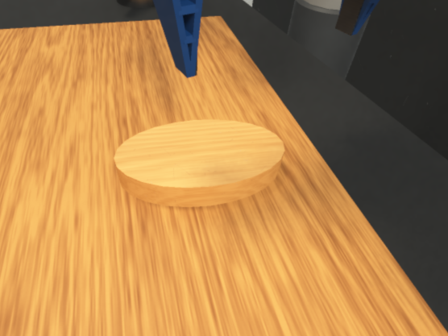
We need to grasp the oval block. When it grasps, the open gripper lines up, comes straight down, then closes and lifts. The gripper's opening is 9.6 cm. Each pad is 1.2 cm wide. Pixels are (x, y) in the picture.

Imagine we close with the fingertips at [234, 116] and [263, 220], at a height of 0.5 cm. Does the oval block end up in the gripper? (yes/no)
yes
